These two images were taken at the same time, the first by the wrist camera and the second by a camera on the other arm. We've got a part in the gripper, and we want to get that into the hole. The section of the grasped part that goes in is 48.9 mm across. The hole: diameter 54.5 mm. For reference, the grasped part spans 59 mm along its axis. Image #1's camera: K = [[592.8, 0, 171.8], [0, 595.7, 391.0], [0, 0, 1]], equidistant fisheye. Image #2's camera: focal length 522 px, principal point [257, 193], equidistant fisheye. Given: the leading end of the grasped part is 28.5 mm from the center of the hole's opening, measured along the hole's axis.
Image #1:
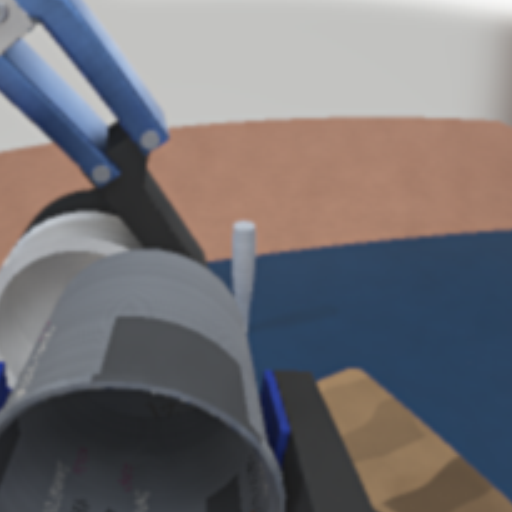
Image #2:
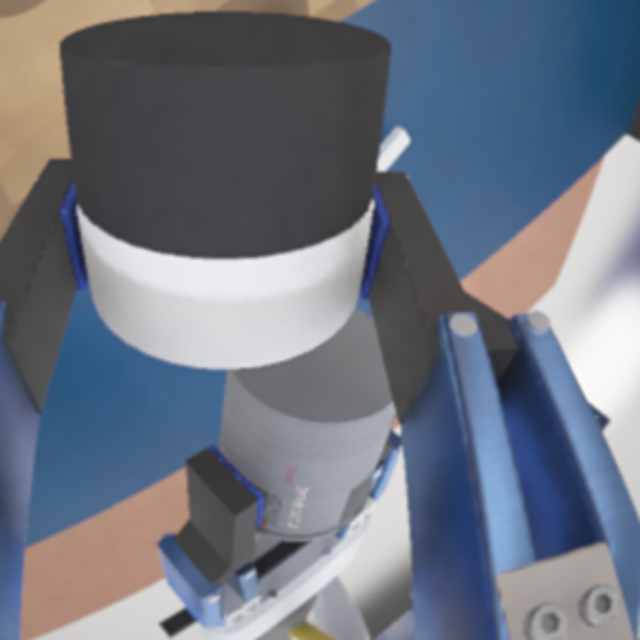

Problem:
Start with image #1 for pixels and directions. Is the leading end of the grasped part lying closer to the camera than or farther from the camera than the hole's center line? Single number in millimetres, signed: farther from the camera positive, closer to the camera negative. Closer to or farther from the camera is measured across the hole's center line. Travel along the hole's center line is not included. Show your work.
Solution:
Image #1: leading end at [147, 340], hole at [80, 334]
Image #2: leading end at [320, 353], hole at [225, 271]
Let g be the gap along the axis, d the offset away from image #1's camera, and s the offset to the right in image #1
s ≈ 18.6 mm
In image #1 it looks -2.7 mm out along the axis: 0.49 g + 0.87 d - 0.09 s = -2.7
In image #2 it looks 22.9 mm out along the axis: 0.81 g - 0.42 d - 0.4 s = 22.9
Solving: g = 28.5 mm, d = -17.2 mm
Final answer: -17.2
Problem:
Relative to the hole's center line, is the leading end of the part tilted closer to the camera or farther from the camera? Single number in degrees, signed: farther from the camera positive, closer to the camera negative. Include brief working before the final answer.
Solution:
Leading end at [147, 340]
50 mm back along its center line: [128, 479]
If it were straight, that would be at [141, 475]
The difference has a component of 6.4 px farther from the camera
At about 4.11 px/mm, that's 6.4 / 4.11 = 1.6 mm
Its tail end leans asin(1.6 / 50) = 2° that way, so its leading end points closer to the camera
Final answer: -2
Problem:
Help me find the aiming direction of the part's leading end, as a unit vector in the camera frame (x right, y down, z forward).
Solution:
[0.04, -0.57, 0.82]
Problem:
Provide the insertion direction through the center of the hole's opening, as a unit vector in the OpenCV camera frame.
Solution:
[-0.01, -0.56, 0.83]
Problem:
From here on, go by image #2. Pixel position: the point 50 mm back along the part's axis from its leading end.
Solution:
[296, 458]
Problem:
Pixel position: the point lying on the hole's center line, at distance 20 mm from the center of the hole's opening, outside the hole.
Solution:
[226, 334]
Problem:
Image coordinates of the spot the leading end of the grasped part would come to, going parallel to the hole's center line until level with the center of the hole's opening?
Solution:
[331, 268]
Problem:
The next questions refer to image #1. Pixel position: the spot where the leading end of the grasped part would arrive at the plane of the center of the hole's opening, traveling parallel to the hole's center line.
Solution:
[149, 293]
